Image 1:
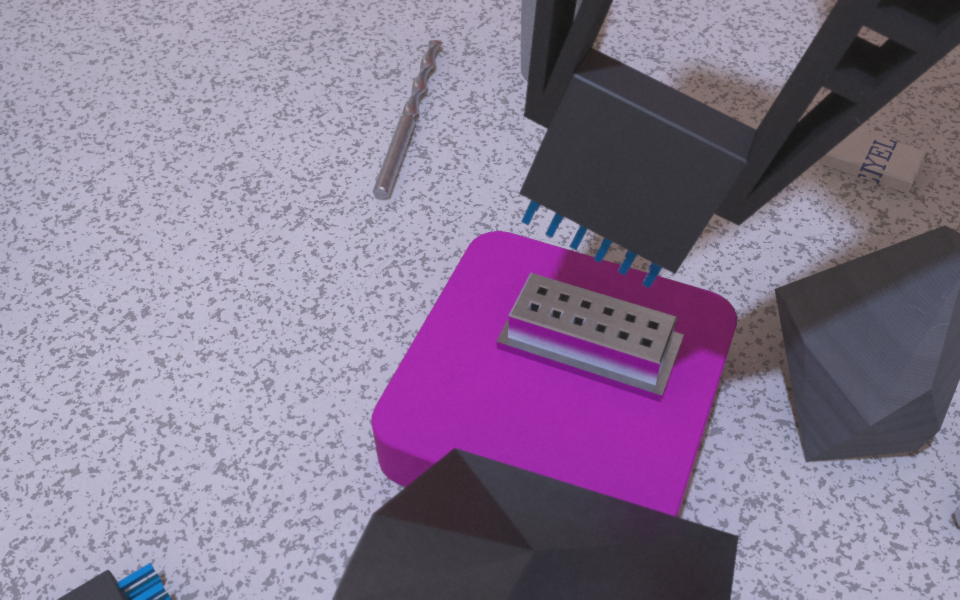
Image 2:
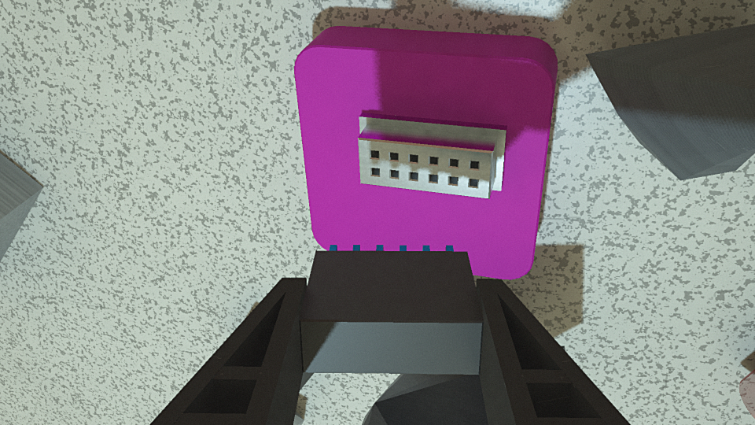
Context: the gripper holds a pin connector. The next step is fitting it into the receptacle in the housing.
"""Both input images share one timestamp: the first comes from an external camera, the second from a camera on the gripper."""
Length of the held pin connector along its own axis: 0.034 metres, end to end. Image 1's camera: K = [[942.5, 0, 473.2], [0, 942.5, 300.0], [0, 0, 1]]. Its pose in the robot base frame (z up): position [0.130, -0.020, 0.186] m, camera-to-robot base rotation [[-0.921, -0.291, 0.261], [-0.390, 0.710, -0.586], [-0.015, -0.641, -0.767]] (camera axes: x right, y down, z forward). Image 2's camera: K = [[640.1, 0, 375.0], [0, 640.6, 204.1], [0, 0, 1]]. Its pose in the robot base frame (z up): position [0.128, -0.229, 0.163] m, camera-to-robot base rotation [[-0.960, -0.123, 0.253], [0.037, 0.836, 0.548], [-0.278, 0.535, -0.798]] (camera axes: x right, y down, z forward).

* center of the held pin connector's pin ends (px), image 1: (589, 245)
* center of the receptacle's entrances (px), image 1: (593, 315)
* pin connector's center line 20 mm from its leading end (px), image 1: (633, 164)
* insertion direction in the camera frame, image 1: [0.01, 0.64, 0.77]
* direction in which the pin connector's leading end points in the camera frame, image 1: [-0.29, 0.66, 0.69]
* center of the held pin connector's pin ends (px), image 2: (391, 258)
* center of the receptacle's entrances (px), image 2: (423, 169)
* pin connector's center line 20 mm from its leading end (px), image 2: (391, 306)
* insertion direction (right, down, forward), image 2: [0.28, -0.54, 0.80]
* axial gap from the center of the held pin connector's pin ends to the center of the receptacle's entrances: 28 mm
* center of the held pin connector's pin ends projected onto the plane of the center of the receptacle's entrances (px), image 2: (419, 191)
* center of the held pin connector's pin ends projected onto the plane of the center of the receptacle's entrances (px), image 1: (579, 337)
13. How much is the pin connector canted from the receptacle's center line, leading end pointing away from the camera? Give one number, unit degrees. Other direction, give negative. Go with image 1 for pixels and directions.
-7
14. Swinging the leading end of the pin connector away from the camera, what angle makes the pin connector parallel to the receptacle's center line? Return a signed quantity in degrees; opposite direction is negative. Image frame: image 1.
7
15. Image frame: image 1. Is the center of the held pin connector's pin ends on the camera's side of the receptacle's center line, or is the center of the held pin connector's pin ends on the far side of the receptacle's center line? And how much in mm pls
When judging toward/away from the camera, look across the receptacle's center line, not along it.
6 mm to the camera's side
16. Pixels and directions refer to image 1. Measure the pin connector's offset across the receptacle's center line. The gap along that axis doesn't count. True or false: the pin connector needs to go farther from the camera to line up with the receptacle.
True
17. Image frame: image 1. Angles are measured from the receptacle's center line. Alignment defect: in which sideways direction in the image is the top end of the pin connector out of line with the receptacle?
Right
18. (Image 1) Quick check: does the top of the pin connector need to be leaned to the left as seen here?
Yes.
